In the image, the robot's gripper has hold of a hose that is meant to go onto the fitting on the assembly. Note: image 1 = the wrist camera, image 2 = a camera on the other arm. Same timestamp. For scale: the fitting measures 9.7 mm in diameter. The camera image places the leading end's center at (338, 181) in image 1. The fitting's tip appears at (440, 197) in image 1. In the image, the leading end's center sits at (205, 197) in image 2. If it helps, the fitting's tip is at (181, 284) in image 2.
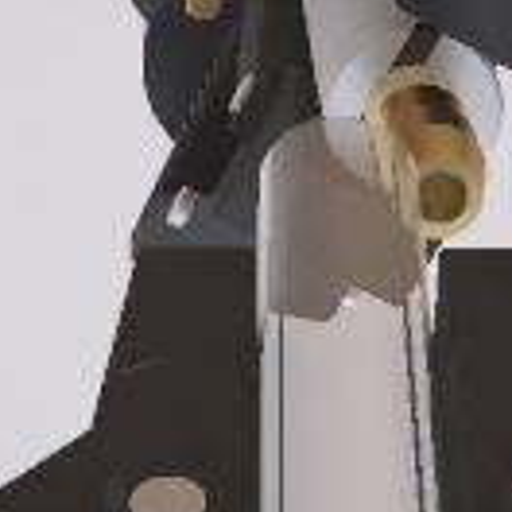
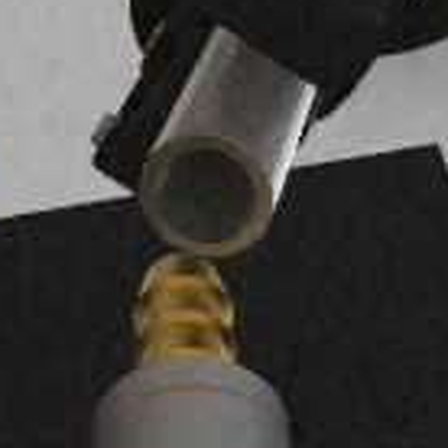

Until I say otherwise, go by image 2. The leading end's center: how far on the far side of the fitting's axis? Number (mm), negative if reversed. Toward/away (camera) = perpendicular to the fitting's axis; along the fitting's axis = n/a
-8.7
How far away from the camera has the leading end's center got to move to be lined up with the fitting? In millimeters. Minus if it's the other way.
8.7
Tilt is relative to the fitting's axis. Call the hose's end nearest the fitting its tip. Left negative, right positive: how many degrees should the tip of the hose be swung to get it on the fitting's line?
13°
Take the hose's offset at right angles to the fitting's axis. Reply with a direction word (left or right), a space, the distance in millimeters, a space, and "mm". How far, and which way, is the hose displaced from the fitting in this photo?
right 2.9 mm
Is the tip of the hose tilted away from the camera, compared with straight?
No
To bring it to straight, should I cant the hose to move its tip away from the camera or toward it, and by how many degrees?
Tip away from the camera, 6°
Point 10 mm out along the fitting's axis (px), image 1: (453, 240)
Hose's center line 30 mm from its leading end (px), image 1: (348, 413)
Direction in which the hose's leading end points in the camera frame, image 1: [-0.02, -0.63, 0.78]
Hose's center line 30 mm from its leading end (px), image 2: (255, 82)
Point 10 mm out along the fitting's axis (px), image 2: (178, 231)
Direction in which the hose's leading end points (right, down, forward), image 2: [-0.20, 0.55, -0.81]
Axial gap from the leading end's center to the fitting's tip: 2.0 mm
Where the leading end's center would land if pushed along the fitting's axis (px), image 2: (206, 207)
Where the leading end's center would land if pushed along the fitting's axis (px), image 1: (337, 173)
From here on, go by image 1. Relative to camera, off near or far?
Near
